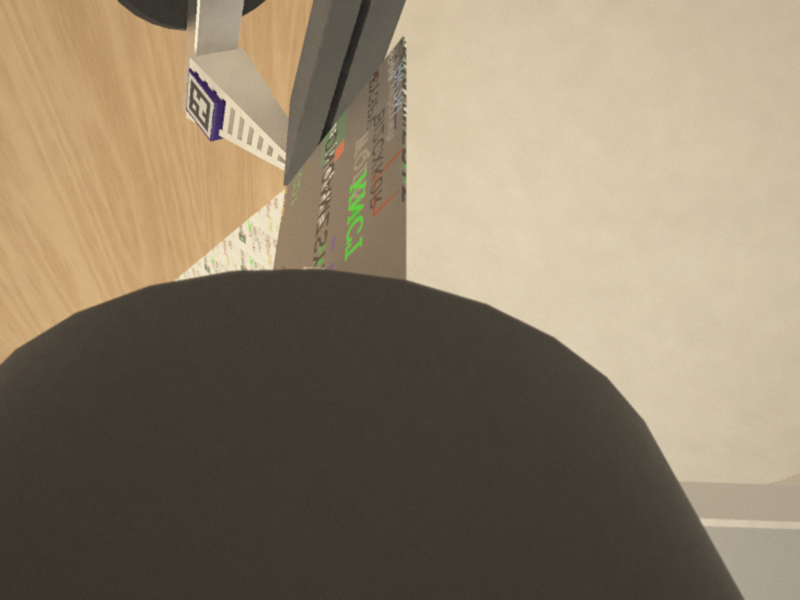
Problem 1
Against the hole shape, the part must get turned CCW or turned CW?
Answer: CCW
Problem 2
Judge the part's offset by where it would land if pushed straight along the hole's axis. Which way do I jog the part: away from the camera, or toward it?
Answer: toward
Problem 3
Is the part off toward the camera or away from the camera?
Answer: away from the camera
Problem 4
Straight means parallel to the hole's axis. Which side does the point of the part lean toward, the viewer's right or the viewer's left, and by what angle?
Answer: The viewer's right, 3°
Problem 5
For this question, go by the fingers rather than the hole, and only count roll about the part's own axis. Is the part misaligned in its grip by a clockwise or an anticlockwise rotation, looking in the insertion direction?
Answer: Clockwise
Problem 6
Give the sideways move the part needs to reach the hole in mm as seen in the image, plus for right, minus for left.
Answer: +1 mm
